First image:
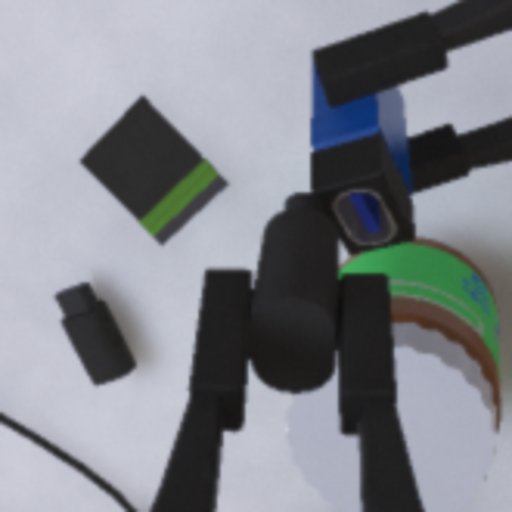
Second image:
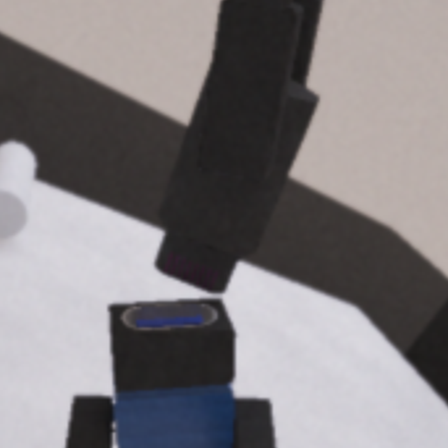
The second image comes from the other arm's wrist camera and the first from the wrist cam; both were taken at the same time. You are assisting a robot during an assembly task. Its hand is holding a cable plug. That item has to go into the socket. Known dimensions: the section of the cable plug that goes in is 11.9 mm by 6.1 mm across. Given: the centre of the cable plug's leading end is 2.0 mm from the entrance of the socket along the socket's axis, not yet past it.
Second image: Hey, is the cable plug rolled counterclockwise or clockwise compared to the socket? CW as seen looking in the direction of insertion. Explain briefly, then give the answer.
Across its leading end, its midline runs from (153, 262) to (225, 292)
Matched to the socket, that would run from (152, 268) to (225, 286)
So it's rolled about 19° clockwise
=> Clockwise

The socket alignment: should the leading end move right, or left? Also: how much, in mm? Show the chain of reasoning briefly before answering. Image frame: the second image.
Leading end at (189, 277), socket at (169, 315)
Gap along the axis ≈ 2.0 mm
Pushed straight in, it lands at (189, 289)
Its miss has a component of 20.3 px right
Scale that way ≈ 6.73 px/mm
Offset = 20.3 / 6.73 = 3.0 mm
=> 3.0 mm left

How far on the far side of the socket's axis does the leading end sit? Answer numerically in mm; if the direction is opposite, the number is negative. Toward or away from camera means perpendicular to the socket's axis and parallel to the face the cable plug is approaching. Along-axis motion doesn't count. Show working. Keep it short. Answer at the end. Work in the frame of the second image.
The second image: leading end at (189, 277), socket at (169, 315)
The first image: leading end at (304, 225), socket at (365, 217)
Let g be the gap along the axis, d the offset away from the second image's camera, and s the offset to the right in the second image
s ≈ 3.0 mm
In the second image it looks 5.8 mm out along the axis: 0.9 g + 0.45 d - 0.01 s = 5.8
In the first image it looks -9.5 mm across the axis (right is positive): -0.98 d - 0.19 s = -9.5
Solving: g = 1.9 mm, d = 9.1 mm
=> 9.1

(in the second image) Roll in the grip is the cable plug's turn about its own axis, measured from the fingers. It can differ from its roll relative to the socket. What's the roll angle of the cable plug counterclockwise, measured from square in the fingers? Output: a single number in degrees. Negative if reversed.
5

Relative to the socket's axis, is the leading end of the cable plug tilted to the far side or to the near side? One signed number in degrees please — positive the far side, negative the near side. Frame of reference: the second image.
3
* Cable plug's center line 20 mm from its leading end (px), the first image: (297, 298)
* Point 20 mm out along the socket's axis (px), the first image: (369, 323)
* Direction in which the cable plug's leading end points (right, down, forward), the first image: [0.06, -0.51, 0.86]
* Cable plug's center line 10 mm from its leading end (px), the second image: (212, 218)
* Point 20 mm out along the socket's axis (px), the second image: (167, 178)
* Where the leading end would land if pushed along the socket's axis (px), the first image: (304, 215)

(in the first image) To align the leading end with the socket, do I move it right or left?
Right

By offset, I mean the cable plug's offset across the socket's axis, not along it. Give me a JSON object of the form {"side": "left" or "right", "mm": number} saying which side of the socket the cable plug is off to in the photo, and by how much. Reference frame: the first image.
{"side": "left", "mm": 9.5}
